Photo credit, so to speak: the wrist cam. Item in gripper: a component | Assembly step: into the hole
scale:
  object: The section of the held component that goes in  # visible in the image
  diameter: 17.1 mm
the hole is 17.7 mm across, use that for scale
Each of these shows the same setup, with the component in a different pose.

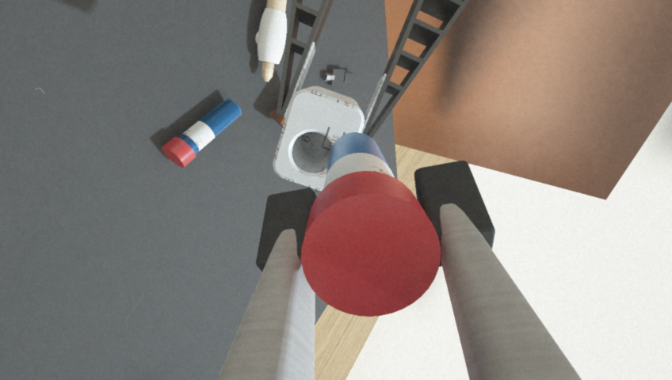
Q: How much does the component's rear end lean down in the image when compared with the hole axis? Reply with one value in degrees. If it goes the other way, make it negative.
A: 0
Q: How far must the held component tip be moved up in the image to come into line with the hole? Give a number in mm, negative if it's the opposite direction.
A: -4.2
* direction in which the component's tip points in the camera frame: [0.01, -0.31, 0.95]

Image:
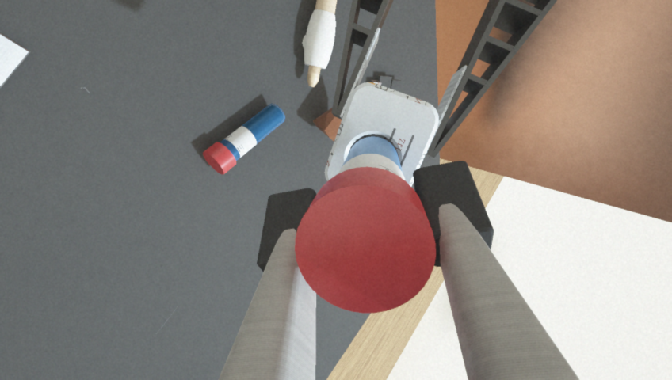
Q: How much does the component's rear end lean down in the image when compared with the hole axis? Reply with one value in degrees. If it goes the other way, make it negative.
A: 0
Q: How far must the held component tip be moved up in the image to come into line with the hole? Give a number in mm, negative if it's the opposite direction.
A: 0.1
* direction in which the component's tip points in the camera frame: [0.12, -0.27, 0.96]

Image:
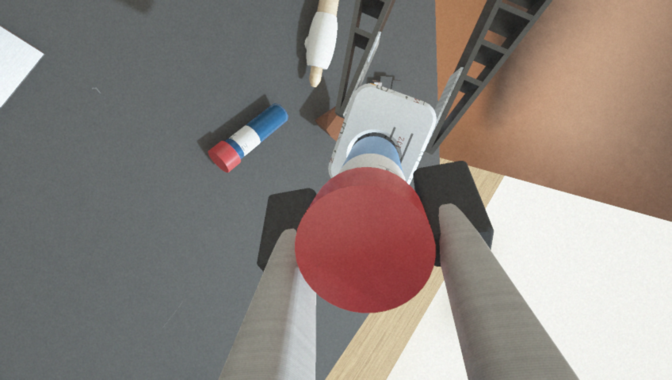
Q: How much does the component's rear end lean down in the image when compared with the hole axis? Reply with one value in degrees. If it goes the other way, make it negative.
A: 0
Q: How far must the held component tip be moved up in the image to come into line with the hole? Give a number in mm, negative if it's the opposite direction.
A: -0.2
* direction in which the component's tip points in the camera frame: [0.12, -0.27, 0.95]

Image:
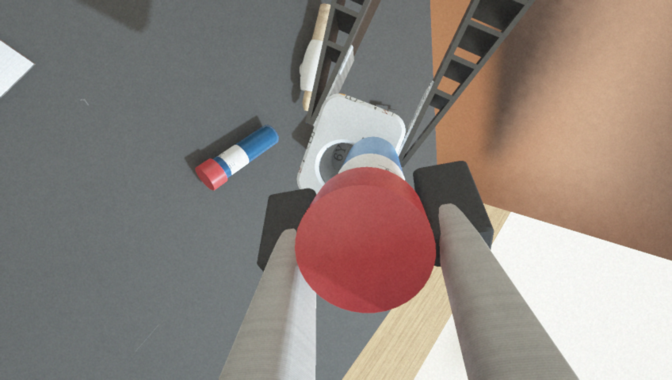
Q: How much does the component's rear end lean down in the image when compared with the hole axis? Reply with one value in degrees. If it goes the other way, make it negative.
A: 6
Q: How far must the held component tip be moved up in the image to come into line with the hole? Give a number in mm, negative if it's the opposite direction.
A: -2.7
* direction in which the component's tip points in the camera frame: [0.12, -0.27, 0.96]

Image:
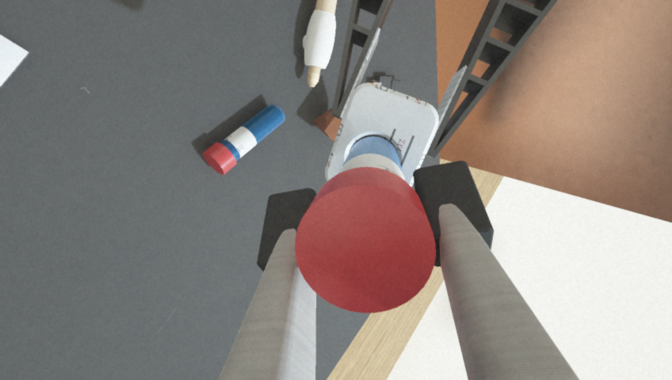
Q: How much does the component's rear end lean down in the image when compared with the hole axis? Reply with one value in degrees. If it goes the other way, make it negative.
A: 0
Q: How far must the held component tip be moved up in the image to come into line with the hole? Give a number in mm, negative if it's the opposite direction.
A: 0.0
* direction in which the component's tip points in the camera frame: [0.12, -0.27, 0.96]

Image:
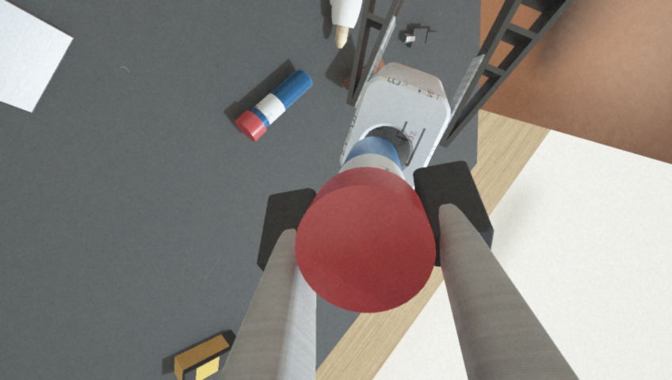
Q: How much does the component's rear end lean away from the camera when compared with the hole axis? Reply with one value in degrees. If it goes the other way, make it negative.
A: -11
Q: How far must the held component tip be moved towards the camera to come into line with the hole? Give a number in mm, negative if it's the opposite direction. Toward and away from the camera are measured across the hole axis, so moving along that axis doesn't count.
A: 1.8
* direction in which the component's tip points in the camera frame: [0.12, -0.27, 0.96]

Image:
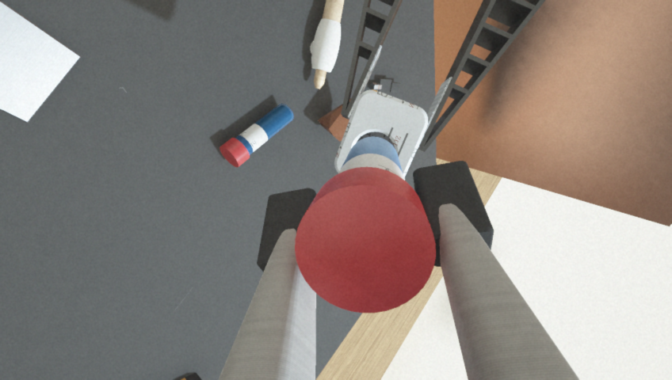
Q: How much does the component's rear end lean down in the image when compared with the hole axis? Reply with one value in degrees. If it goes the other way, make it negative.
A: 0
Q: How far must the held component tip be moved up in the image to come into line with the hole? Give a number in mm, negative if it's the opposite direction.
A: -2.0
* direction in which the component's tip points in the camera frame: [0.12, -0.27, 0.96]

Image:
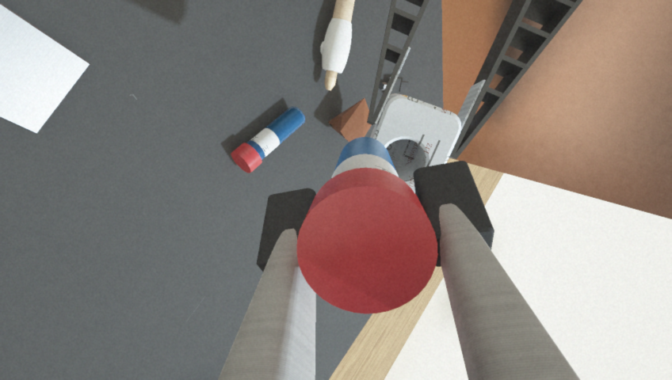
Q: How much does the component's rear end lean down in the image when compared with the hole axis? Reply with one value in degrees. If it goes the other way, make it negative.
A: 0
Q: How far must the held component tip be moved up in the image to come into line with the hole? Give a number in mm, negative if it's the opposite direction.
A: -4.1
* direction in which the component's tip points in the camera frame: [0.07, -0.27, 0.96]
